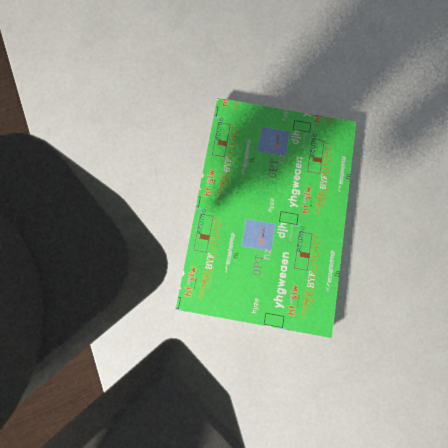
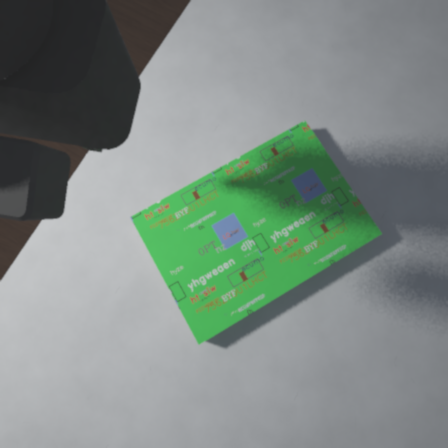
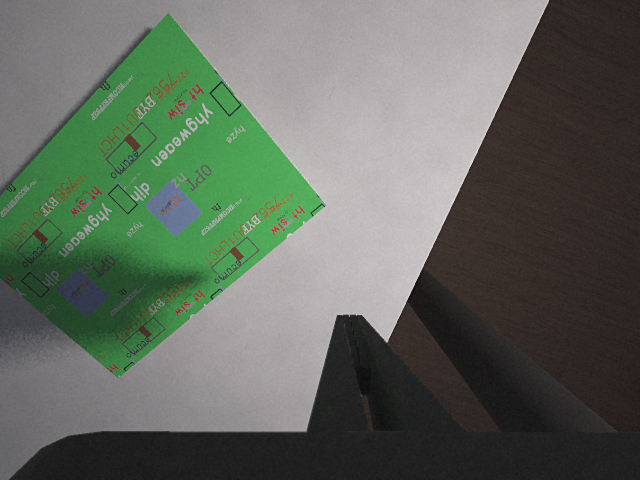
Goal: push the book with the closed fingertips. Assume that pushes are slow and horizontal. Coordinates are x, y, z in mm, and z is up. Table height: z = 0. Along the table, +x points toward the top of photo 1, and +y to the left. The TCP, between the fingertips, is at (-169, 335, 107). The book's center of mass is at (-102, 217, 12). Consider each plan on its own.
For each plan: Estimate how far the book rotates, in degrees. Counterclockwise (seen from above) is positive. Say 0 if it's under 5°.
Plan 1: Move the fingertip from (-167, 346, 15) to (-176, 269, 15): 14
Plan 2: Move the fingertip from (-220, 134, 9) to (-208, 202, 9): -16
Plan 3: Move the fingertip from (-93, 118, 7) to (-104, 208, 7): 0
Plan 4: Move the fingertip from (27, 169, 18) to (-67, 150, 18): -22
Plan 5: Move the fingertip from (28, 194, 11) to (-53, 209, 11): 0
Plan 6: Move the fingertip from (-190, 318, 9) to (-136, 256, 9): 16
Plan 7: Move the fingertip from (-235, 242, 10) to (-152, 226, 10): 0
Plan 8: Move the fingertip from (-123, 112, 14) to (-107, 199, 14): 0
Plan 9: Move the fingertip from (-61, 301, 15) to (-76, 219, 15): -20
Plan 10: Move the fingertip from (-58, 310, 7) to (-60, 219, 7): -26
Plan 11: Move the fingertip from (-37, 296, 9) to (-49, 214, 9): -27
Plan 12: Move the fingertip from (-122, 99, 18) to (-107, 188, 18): 0
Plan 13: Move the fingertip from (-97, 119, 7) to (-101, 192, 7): 0
